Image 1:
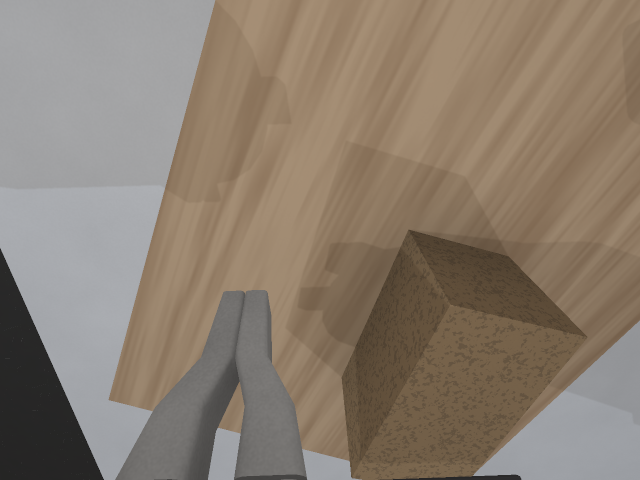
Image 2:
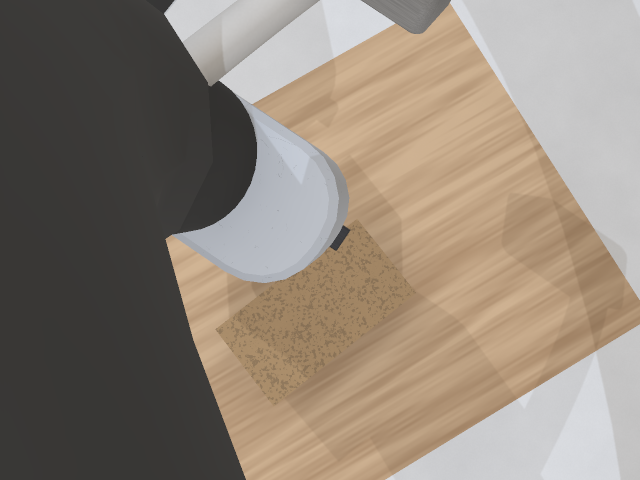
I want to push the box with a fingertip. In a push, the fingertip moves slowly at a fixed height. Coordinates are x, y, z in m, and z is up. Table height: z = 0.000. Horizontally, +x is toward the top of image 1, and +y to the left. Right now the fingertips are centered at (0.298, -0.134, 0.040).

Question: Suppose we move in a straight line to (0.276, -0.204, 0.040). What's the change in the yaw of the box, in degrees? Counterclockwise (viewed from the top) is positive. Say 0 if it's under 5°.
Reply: -24

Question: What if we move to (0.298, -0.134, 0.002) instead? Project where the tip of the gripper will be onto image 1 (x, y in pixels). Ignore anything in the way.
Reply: (261, 248)
